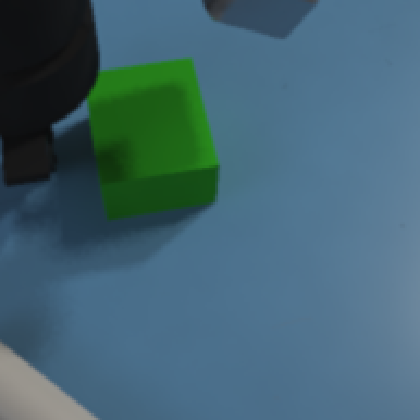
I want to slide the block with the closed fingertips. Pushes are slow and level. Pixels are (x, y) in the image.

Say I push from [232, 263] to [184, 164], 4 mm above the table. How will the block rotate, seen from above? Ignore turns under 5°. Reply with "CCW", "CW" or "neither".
CCW

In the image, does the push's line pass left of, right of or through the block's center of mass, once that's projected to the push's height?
Right of it

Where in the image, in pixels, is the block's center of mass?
[149, 138]

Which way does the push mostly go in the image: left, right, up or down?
up
